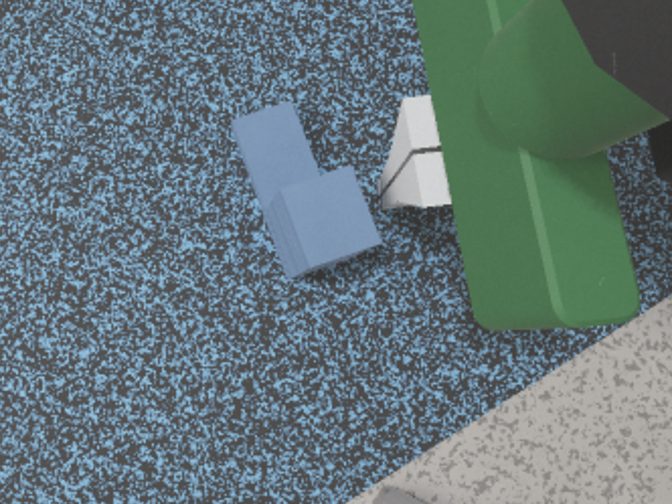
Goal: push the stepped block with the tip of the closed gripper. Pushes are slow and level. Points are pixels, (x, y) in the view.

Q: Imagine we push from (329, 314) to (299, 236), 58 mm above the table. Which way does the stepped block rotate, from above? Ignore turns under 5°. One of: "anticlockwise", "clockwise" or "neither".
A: clockwise
